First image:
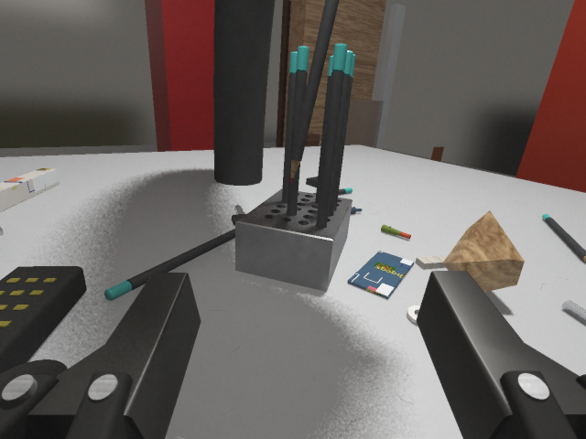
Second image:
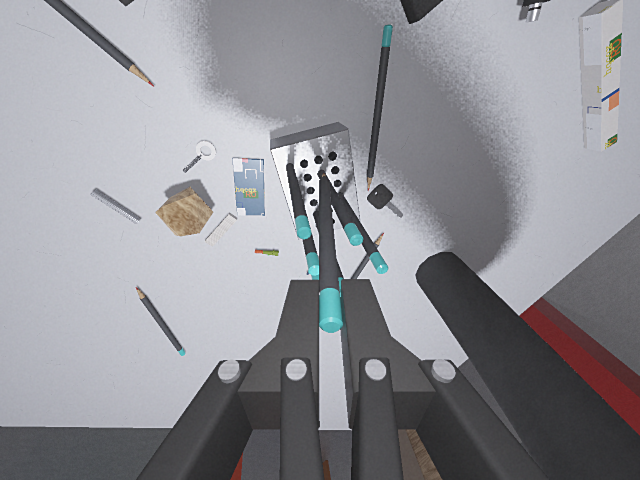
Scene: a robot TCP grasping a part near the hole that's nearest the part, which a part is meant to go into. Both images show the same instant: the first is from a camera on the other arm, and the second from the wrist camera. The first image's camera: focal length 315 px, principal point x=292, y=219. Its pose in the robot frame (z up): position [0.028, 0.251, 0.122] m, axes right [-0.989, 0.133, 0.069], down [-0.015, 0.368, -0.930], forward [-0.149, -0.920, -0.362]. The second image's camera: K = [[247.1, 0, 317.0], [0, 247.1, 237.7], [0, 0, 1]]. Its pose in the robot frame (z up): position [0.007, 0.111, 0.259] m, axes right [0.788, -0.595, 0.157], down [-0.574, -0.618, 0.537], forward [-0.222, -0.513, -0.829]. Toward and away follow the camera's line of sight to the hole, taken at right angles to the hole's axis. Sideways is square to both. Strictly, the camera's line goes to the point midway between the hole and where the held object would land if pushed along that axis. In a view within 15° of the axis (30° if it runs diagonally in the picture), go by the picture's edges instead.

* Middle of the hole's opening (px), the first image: x=286, y=219
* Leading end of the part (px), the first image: x=290, y=183
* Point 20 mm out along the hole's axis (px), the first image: x=287, y=193
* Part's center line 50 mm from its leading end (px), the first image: x=307, y=110
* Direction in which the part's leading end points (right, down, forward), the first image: [-0.21, 0.88, 0.42]
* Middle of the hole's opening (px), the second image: x=318, y=160
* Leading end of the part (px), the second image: x=323, y=173
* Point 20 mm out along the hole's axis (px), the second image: x=322, y=166
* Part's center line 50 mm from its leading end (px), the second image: x=325, y=199
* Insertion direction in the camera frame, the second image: [-0.16, -0.54, 0.83]
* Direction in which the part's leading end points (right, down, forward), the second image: [0.01, -0.55, 0.83]
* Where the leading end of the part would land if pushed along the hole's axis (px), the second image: x=318, y=163
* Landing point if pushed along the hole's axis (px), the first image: x=288, y=218

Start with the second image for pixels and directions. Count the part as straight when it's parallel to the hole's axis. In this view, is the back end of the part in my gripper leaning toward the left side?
Yes

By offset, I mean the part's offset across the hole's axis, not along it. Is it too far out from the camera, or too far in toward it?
Too far out from the camera, 3.0 mm.

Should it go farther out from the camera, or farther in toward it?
Farther in toward the camera, 3.0 mm.
